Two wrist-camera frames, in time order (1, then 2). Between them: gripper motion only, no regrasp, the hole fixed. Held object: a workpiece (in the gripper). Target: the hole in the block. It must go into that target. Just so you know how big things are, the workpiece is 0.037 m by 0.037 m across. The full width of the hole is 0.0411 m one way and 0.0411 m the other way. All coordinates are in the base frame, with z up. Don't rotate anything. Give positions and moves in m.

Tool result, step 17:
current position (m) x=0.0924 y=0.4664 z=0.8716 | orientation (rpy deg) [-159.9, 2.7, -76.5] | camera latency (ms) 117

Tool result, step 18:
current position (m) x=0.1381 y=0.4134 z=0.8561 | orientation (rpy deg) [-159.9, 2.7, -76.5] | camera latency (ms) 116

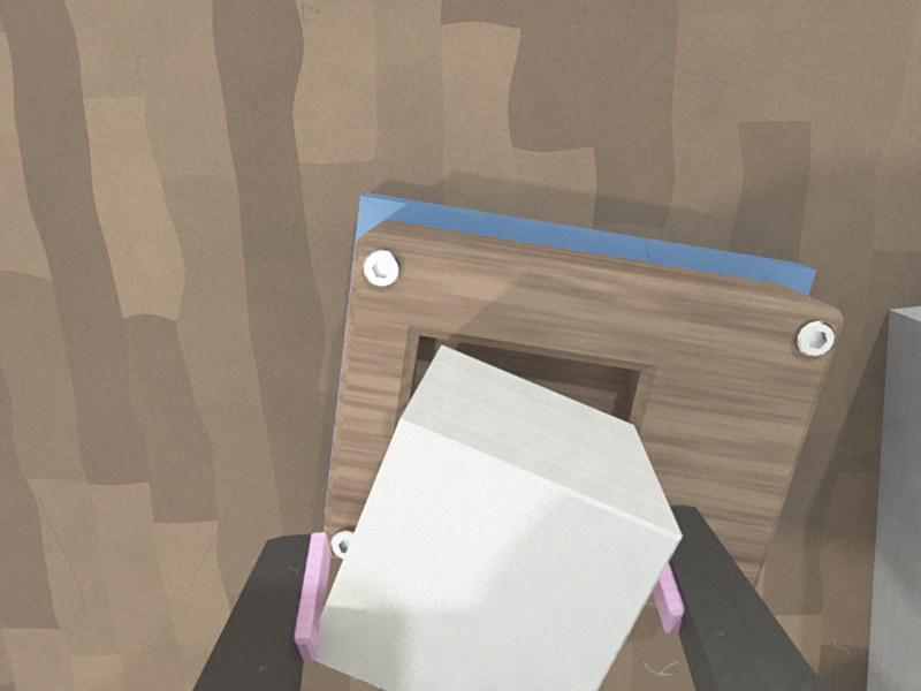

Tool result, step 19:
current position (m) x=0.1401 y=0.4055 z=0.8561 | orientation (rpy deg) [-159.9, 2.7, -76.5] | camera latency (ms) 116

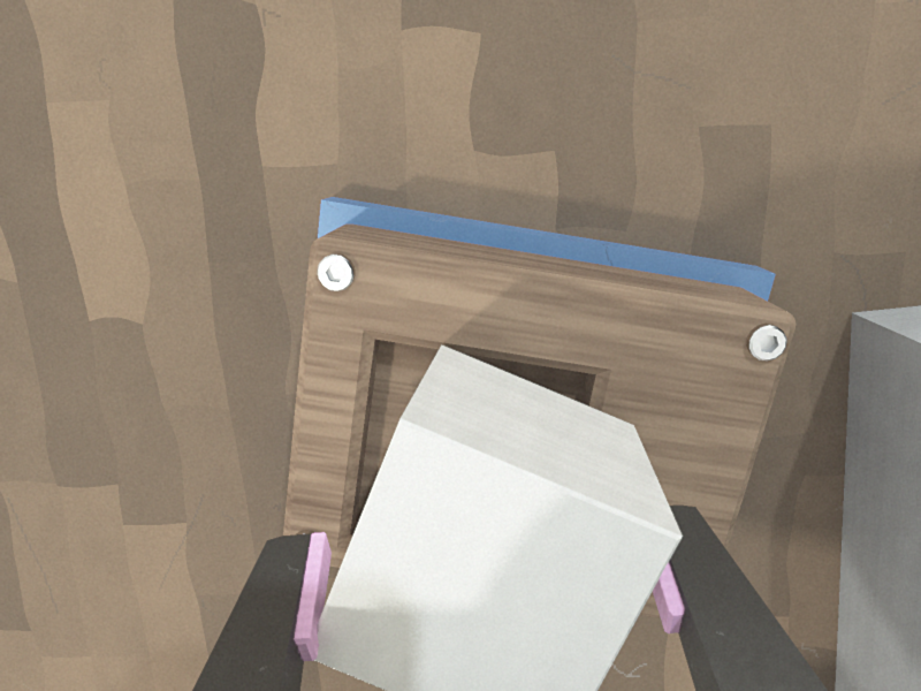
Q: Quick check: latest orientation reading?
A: [-159.9, 2.7, -76.5]
